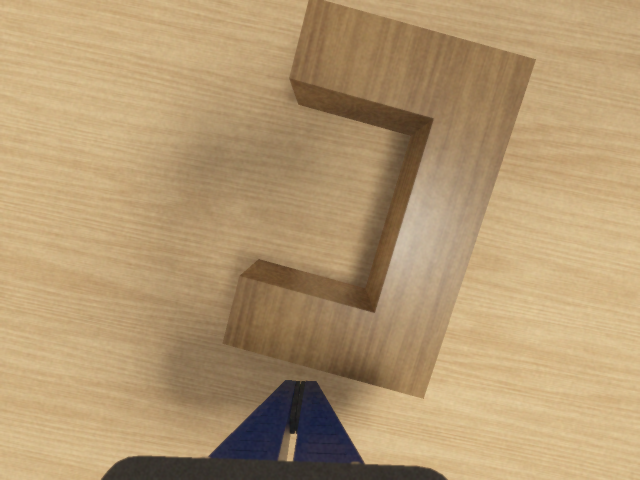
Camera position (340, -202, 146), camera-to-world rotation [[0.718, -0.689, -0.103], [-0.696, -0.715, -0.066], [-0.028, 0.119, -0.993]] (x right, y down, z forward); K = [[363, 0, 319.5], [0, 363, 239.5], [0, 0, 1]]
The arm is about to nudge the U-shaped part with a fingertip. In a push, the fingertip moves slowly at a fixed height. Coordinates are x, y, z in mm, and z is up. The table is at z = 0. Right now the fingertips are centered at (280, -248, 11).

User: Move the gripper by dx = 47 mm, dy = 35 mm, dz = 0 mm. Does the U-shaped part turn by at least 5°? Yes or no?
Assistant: Yes

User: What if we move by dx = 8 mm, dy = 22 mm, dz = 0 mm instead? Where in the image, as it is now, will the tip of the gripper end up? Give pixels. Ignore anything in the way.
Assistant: (275, 336)

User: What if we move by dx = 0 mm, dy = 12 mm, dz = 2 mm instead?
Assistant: (279, 369)

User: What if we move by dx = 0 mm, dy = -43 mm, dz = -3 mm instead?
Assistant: (374, 455)

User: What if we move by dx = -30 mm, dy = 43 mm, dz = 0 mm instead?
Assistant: (170, 361)
